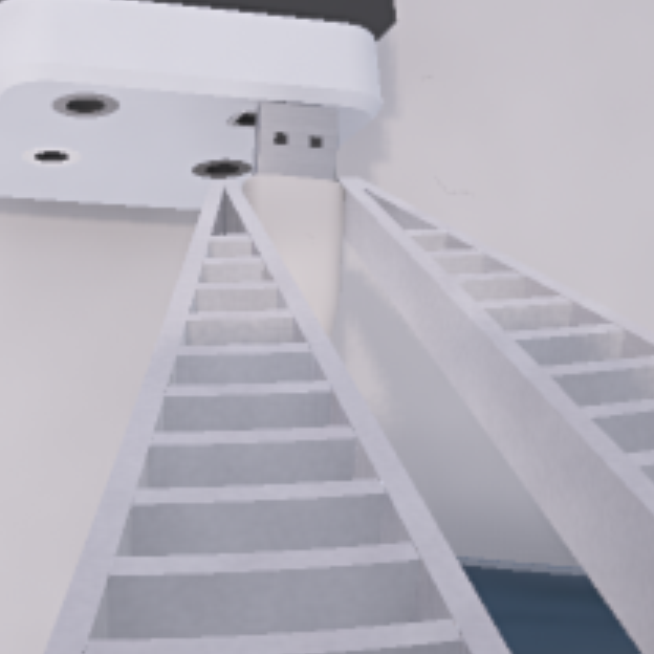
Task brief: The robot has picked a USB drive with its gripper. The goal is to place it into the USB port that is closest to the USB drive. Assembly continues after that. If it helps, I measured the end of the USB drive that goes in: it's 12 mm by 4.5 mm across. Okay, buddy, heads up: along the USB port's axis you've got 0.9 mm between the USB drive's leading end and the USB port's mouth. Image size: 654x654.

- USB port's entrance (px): (274, 121)
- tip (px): (297, 108)
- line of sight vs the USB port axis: 69.8°
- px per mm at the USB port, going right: 6.4
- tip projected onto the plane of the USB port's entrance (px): (297, 103)
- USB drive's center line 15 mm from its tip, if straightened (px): (304, 204)
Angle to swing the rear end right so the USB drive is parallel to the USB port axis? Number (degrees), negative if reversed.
6.7
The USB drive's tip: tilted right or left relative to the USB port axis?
right
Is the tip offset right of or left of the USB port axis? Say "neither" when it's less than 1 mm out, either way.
right
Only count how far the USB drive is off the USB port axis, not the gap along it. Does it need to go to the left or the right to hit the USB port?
left
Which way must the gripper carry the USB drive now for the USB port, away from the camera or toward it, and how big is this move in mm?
Away from the camera, 7 mm.
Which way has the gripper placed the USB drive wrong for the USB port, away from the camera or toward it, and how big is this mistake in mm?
Toward the camera, 7 mm.
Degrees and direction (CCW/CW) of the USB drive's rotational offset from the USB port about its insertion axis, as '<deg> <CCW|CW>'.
12.7 CCW
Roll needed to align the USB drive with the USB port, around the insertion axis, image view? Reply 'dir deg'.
cw 12.7
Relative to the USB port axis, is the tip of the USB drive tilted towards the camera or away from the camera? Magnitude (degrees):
0.8° towards
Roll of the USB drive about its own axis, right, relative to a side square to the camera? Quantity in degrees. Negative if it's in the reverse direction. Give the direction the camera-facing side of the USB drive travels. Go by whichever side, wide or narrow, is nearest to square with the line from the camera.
9.6
